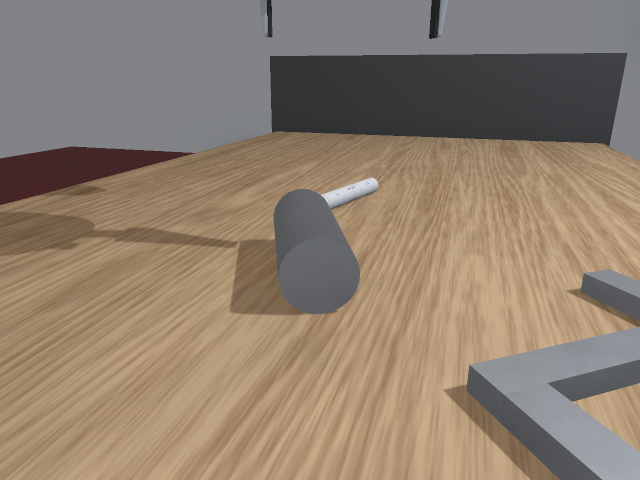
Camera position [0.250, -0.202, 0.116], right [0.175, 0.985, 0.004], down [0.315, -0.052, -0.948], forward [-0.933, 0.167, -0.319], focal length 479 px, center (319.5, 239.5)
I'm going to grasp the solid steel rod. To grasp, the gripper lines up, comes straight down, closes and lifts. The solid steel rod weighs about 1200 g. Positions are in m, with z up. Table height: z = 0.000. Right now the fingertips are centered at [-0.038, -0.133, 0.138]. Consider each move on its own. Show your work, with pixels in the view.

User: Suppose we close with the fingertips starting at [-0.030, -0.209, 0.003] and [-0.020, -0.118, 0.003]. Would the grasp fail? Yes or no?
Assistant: Open fingertips: [229, 270] and [375, 268]
Their height above the table: 0.003 m
Way in: clear.
The fingers overlap it by 0.039 m from their tips.
Width at the pads: 0.042 m
Once gripped, the pads press on it head-on.
Weight: about 1200 g
Center of mass: [309, 241], 0.001 m horizontally from the middle of where it's gripped
The pads can hold that.
Answer: No

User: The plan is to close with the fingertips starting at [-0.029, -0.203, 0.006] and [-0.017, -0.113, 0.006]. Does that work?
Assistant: Open fingertips: [238, 266] and [385, 264]
Their height above the table: 0.006 m
Way in: clear.
The fingers overlap it by 0.036 m from their tips.
Width at the pads: 0.042 m
Once gripped, the pads press on it head-on.
Weight: about 1200 g
Center of mass: [309, 241], 0.001 m horizontally from the middle of where it's gripped
The pads can hold that.
Answer: Yes
